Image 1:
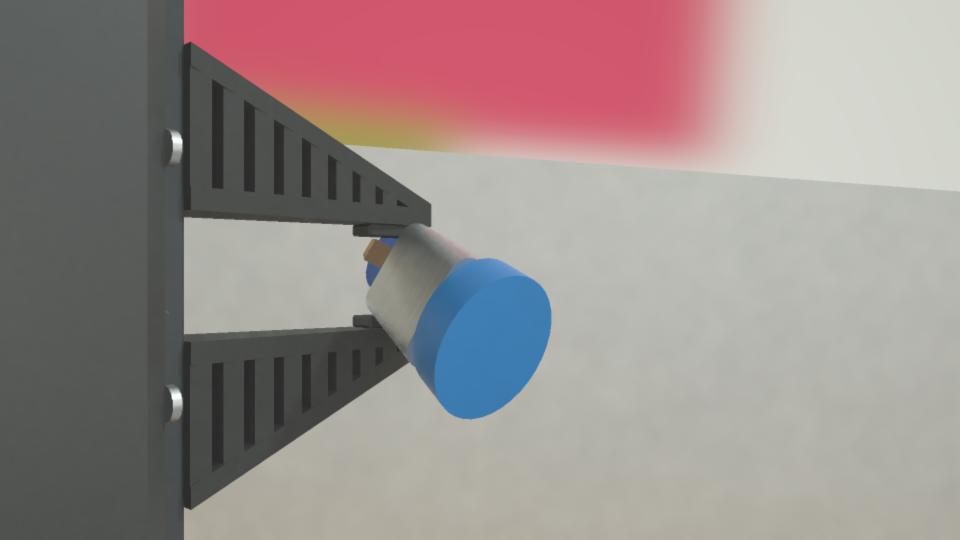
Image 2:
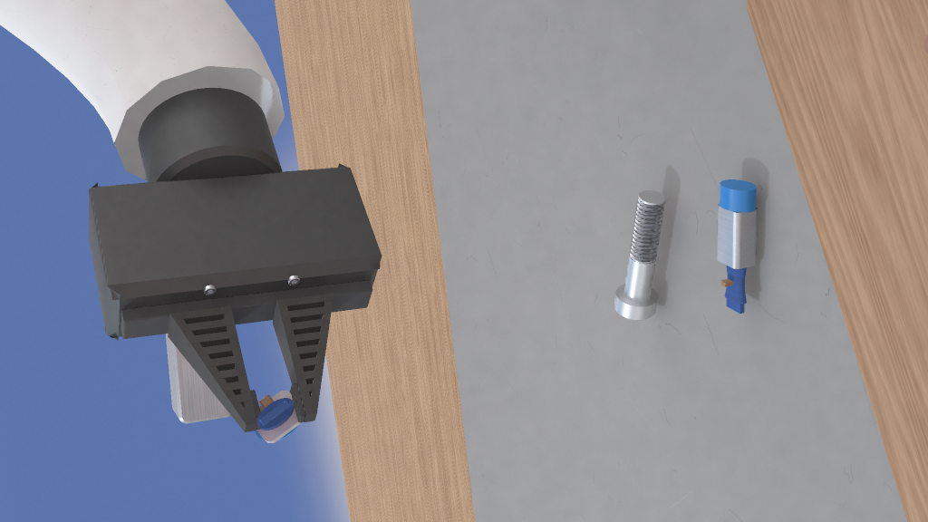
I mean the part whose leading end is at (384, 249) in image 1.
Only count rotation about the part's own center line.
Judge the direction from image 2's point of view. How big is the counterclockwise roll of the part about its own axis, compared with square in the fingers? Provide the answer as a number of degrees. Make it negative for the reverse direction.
27
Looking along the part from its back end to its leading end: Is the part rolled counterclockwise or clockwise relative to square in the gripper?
clockwise
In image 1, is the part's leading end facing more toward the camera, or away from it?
away
